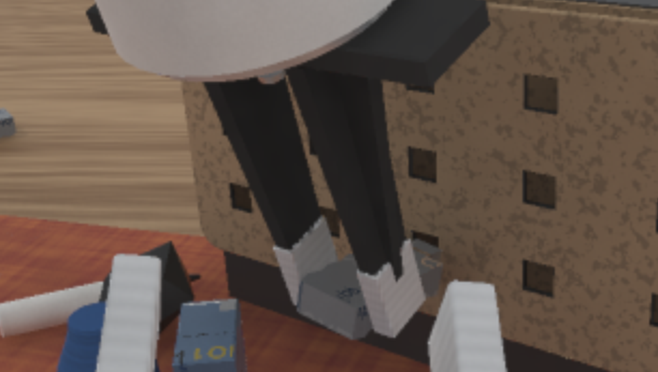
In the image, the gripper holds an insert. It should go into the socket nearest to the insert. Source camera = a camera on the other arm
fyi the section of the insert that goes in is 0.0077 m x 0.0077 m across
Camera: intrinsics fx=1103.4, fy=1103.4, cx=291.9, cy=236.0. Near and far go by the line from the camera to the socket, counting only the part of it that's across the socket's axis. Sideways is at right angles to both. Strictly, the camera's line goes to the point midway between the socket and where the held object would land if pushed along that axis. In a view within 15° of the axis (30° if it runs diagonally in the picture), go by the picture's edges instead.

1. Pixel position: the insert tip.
(427, 256)

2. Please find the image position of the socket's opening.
(425, 248)

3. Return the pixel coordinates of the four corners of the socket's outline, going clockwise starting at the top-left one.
(411, 230), (437, 237), (438, 265), (413, 258)

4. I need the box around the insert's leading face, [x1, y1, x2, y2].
[413, 238, 442, 275]

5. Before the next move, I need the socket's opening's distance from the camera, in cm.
28.9 cm

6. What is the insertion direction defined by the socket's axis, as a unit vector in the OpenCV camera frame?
[0.64, -0.38, 0.67]

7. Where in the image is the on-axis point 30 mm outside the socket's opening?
(356, 296)

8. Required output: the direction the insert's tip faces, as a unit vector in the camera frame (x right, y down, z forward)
[0.64, -0.28, 0.71]

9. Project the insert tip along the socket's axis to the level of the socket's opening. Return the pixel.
(430, 254)

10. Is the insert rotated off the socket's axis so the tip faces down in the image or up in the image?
Down

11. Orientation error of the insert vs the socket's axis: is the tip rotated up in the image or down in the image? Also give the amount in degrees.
Down, 5°

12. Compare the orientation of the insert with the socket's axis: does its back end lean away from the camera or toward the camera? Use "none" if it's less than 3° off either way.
Toward

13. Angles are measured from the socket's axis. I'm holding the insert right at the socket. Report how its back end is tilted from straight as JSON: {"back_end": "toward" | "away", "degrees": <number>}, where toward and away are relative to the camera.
{"back_end": "toward", "degrees": 5}

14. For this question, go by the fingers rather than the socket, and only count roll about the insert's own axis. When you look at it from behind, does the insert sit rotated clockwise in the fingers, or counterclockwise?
clockwise

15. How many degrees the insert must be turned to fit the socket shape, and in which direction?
9° counterclockwise

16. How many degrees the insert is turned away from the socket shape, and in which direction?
9° clockwise
